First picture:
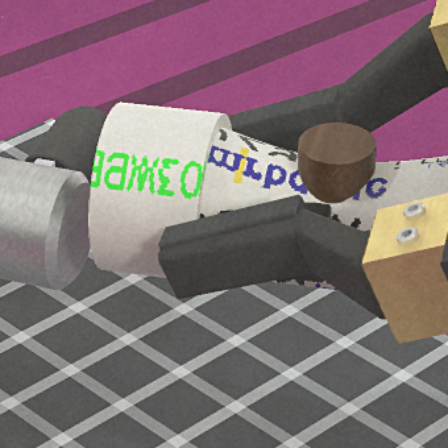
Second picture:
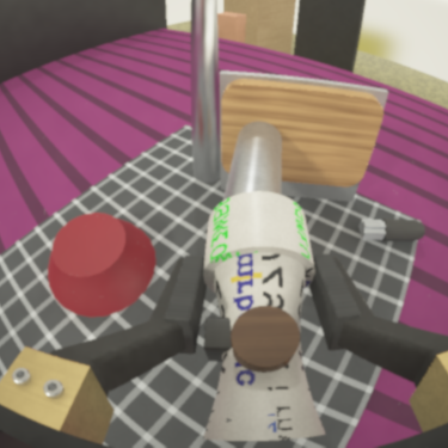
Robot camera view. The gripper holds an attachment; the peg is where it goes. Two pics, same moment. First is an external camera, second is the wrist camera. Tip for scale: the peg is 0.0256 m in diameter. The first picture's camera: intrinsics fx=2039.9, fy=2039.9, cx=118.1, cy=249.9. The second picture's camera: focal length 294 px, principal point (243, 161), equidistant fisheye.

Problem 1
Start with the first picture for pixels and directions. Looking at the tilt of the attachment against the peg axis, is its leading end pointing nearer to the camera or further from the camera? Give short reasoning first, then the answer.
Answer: If it were straight, the attachment would be seen about 71° from end-on
It's seen about 76° from end-on
Its tail end leans 76 - 71 = 5° further from the camera, so its leading end points nearer to the camera
So: Nearer
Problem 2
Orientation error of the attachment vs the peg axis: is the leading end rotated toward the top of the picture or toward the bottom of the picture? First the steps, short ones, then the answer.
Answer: Leading end at (110, 186)
50 mm back along its center line: (348, 213)
If it were straight, that would be at (342, 229)
The difference has a component of 16.5 px toward the top of the picture
At about 4.96 px/mm, that's 16.5 / 4.96 = 3.3 mm
Its tail end leans asin(3.3 / 50) = 4° that way, so its leading end points toward the bottom of the picture
So: Down
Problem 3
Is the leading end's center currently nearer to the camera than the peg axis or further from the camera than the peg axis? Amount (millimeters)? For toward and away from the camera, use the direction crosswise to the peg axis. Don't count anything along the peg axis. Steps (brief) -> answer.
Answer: The first picture: leading end at (110, 186), peg at (77, 232)
The second picture: leading end at (257, 226), peg at (248, 230)
Let g be the gap along the axis, d the offset away from the first picture's camera, and s the offset downward in the first picture
s ≈ -10.9 mm
In the first picture it looks 5.1 mm out along the axis: 0.94 g + 0.33 d = 5.1
In the second picture it looks 2.9 mm across the axis (right is positive): 0.84 d - 0.54 s = 2.9
Solving: g = 6.7 mm, d = -3.6 mm
So: 3.6 mm nearer
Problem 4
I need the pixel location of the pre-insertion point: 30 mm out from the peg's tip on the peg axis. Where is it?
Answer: (211, 258)
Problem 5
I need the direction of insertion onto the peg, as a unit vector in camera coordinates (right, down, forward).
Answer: [-0.93, -0.18, 0.31]
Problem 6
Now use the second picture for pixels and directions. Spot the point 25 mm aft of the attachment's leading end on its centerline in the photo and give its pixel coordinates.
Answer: (259, 286)
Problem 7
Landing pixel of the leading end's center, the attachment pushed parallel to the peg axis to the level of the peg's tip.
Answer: (258, 212)
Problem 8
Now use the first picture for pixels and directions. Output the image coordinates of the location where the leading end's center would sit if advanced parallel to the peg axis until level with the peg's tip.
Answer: (81, 180)
